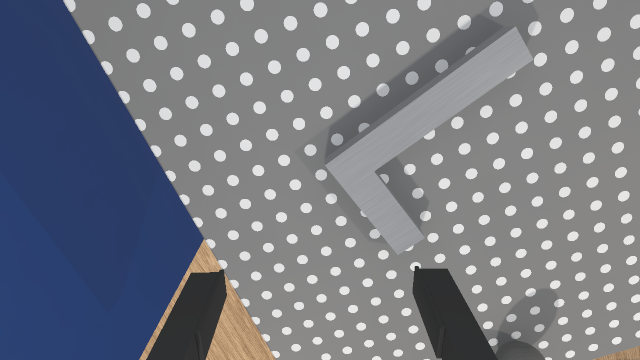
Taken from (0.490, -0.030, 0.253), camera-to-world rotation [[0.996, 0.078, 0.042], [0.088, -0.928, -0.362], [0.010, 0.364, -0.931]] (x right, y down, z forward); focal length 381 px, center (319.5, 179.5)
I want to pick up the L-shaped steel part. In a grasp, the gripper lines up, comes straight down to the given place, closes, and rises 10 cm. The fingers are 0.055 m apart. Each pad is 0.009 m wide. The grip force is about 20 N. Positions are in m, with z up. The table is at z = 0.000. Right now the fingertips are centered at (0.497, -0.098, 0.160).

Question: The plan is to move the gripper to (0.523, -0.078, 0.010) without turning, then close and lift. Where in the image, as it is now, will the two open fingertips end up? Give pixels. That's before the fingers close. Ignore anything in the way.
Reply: (318, 115) and (404, 114)

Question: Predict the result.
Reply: A finger hits the L-shaped steel part on the way in.
